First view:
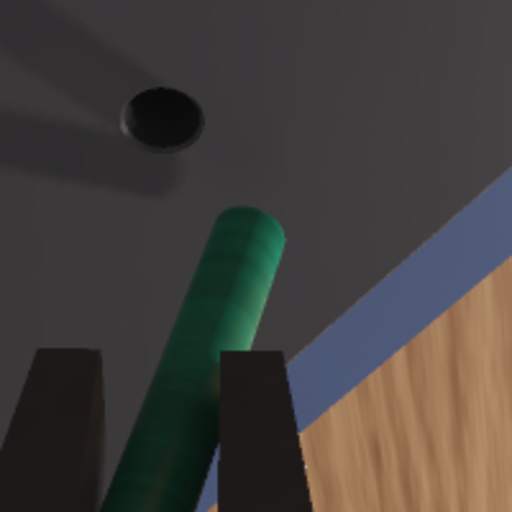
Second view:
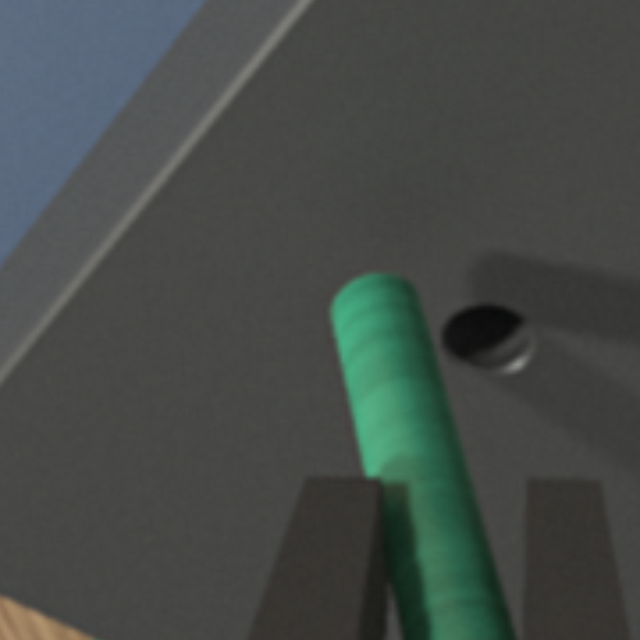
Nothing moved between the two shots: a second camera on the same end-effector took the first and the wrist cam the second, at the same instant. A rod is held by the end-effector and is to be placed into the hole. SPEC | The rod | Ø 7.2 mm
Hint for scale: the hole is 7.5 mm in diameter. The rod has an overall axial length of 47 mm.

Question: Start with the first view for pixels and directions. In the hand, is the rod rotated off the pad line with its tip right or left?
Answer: Right
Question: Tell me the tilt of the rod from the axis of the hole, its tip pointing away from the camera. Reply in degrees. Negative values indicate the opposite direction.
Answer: -1.1
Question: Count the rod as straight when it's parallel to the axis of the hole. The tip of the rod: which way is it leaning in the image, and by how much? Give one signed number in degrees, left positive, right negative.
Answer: -13.9°
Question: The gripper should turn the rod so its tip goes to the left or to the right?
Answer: So the tip goes to the left.
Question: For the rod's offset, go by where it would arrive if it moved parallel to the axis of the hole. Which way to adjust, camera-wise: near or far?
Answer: Near.
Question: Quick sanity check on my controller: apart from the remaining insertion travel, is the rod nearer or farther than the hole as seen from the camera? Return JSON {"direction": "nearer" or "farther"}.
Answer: {"direction": "farther"}
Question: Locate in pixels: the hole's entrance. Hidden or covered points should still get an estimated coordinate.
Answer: (162, 120)
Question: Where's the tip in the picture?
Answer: (249, 234)
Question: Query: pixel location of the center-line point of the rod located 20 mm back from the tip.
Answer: (194, 385)
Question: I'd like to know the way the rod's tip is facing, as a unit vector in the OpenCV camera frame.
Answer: [0.24, -0.56, 0.79]
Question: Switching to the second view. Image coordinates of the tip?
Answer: (376, 309)
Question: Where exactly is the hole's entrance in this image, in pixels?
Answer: (488, 340)
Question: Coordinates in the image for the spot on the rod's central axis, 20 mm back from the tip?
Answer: (421, 485)
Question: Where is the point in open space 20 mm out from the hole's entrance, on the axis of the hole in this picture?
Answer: (479, 514)
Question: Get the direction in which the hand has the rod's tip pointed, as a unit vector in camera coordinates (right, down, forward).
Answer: [-0.24, -0.54, 0.80]
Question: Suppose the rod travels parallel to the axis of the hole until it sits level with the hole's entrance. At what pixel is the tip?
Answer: (383, 258)
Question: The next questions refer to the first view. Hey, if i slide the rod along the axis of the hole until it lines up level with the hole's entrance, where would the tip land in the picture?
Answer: (248, 192)
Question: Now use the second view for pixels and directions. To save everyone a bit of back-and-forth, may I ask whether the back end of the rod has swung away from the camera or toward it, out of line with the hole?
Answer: Toward
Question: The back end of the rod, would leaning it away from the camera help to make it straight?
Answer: Yes
